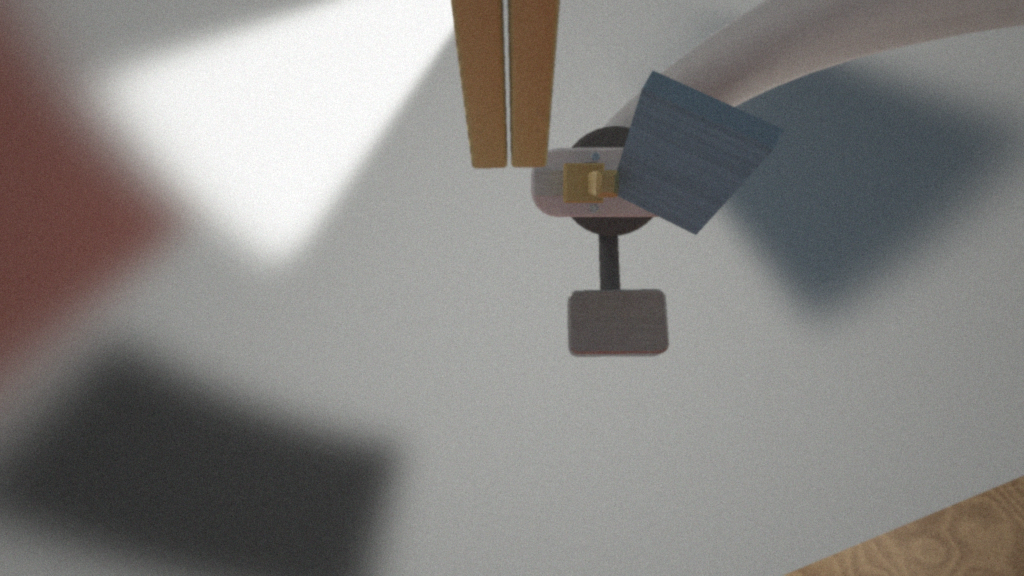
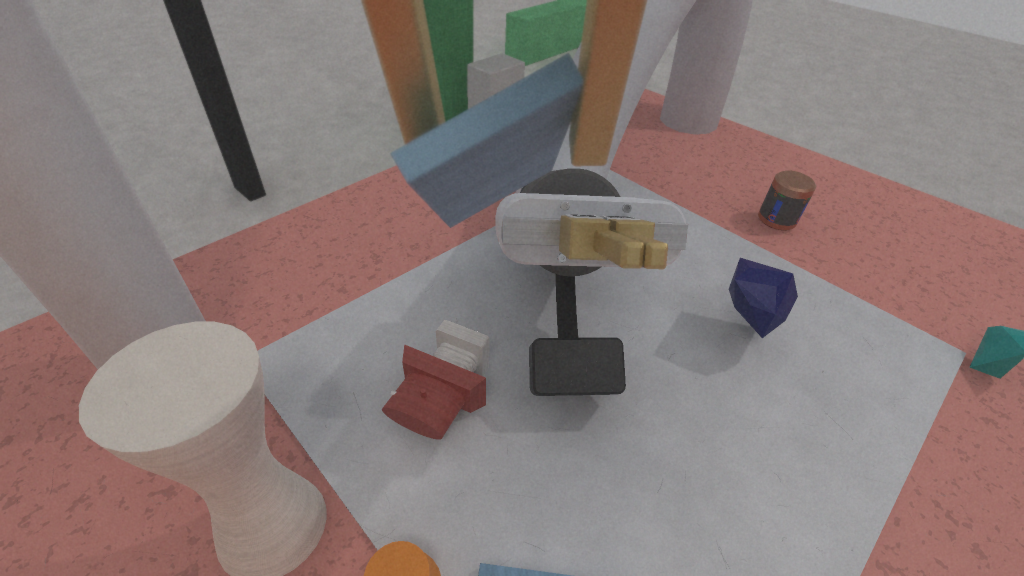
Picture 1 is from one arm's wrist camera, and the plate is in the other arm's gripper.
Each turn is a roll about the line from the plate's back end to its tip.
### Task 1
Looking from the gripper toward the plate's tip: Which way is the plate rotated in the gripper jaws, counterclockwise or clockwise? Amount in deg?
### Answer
Counterclockwise, 28°
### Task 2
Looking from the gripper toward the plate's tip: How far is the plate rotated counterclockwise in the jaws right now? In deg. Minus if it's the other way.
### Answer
28
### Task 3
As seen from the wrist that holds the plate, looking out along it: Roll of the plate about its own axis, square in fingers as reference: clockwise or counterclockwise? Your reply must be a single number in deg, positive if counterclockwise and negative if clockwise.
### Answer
28
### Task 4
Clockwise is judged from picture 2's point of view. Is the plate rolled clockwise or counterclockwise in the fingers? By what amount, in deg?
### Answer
Counterclockwise, 28°
